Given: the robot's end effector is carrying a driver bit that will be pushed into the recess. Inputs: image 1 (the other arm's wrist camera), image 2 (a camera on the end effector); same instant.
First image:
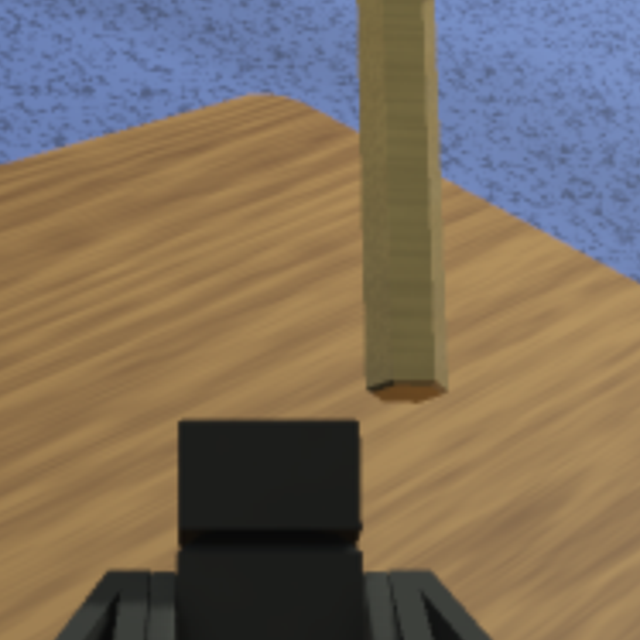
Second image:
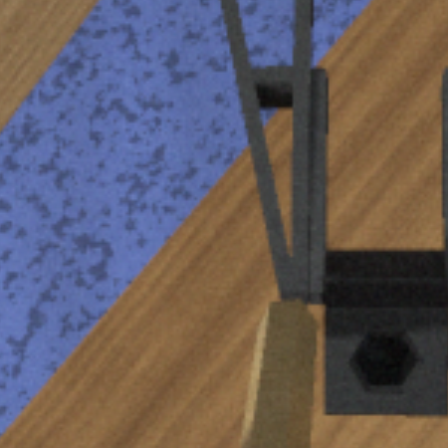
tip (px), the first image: (407, 394)
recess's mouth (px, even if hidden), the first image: (267, 439)
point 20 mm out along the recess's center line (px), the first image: (265, 218)
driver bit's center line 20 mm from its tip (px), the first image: (400, 168)
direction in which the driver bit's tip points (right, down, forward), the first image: [0.00, 0.96, -0.28]
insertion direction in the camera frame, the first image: [0.00, 0.96, -0.29]
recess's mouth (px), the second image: (386, 363)
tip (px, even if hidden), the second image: (288, 323)
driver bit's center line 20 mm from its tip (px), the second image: (281, 388)
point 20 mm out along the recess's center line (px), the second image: (389, 433)
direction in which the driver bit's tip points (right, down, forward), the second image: [0.09, -0.26, 0.96]
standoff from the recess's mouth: 2.3 mm
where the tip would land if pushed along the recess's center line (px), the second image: (288, 316)
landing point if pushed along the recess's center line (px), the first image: (407, 421)
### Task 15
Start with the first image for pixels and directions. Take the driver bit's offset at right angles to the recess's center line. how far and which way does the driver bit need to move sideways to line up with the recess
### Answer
11.7 mm left
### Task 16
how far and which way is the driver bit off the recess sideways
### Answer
11.7 mm right
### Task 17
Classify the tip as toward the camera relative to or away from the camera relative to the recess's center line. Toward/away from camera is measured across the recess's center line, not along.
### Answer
toward
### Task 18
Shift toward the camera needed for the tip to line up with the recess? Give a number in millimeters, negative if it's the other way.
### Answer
-5.0
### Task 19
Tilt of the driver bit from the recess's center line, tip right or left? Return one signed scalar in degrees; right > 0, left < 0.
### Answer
0
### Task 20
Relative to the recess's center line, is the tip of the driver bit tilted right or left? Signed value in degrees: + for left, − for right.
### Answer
0
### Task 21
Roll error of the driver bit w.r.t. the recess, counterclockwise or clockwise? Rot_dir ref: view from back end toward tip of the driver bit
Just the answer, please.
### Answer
counterclockwise
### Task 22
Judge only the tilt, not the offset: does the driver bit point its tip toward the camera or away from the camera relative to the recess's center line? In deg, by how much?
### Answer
1° away
